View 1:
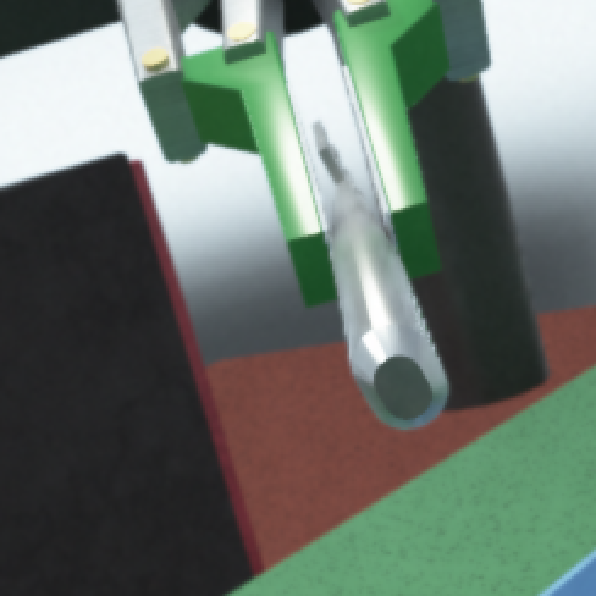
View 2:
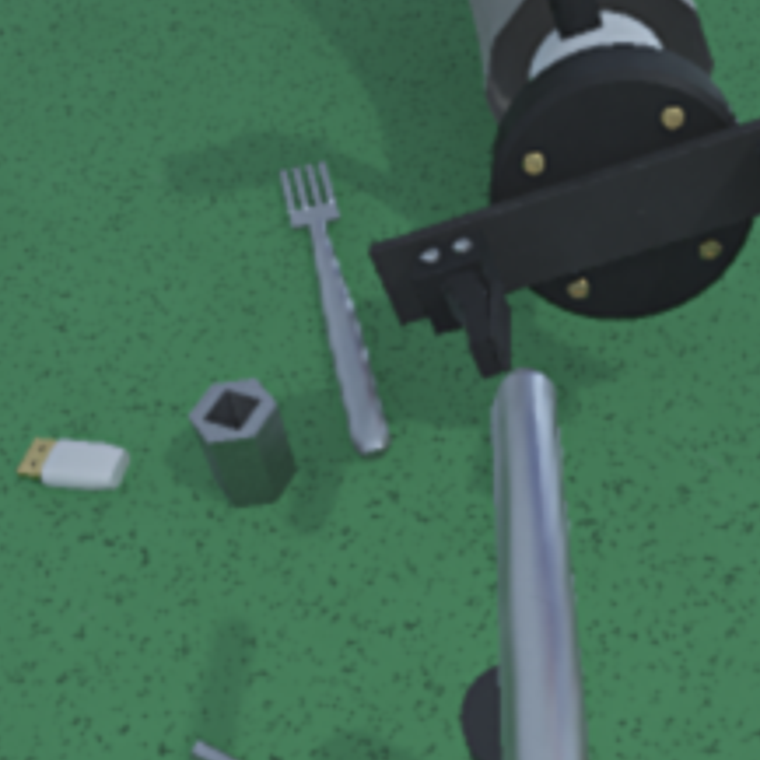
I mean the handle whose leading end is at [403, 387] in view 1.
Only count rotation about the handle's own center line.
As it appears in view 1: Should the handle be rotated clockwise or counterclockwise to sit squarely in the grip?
Clockwise

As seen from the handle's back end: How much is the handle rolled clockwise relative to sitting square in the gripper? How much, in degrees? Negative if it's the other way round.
14.8
